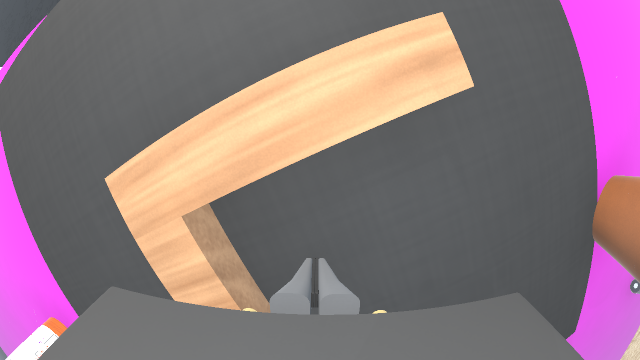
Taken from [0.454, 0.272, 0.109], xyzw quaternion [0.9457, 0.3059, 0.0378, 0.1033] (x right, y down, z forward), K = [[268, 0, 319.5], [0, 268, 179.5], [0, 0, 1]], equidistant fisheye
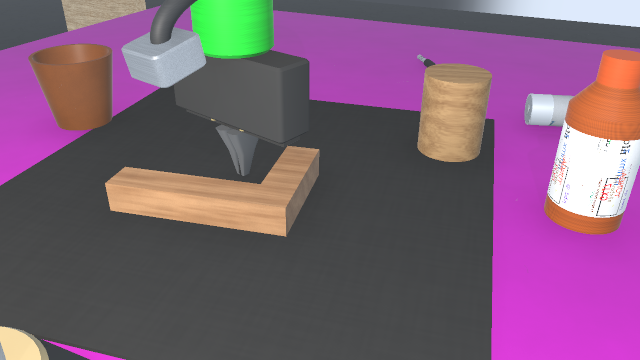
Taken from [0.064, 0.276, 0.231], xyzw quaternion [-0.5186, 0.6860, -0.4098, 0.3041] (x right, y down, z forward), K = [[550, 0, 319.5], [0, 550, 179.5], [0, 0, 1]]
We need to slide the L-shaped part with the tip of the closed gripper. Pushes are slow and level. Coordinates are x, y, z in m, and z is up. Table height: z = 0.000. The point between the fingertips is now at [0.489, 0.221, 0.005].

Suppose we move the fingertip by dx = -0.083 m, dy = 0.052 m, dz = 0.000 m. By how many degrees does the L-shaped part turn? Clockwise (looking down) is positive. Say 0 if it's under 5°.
-17
